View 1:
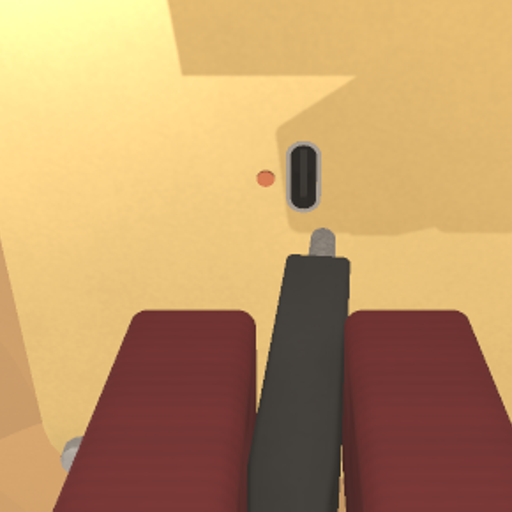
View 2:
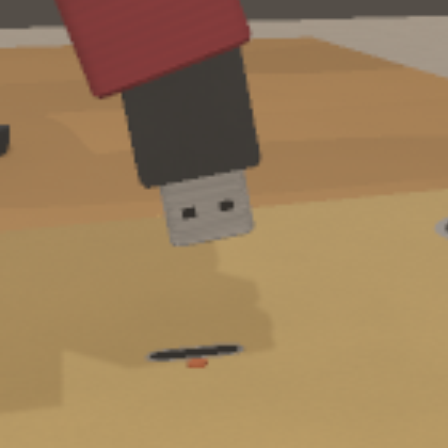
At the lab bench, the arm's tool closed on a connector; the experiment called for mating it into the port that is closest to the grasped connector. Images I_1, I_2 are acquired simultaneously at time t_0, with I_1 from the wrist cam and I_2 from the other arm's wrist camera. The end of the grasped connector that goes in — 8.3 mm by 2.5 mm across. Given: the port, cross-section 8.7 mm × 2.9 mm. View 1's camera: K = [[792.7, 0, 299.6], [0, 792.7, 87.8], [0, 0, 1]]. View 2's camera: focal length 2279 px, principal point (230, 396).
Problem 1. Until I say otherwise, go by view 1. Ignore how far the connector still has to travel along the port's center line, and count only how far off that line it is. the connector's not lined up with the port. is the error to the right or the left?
to the right
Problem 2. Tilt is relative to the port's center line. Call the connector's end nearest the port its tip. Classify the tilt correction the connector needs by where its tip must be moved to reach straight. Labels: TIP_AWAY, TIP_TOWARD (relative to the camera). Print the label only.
TIP_TOWARD
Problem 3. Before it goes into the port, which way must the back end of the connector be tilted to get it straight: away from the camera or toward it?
The back end must be tilted 6° away from the camera.
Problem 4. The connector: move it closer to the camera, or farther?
Closer
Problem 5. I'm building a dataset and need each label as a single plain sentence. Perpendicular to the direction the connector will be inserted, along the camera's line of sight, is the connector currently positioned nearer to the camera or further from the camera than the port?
It is positioned further from the camera.
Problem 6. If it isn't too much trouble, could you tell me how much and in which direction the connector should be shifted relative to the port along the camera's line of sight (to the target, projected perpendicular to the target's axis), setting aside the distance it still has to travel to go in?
3 mm toward the camera
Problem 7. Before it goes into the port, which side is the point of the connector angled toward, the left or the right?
It's angled toward the right.
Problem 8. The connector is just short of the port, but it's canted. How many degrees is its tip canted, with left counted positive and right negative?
-5°
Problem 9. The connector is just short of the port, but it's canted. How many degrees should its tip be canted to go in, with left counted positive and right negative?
+5°
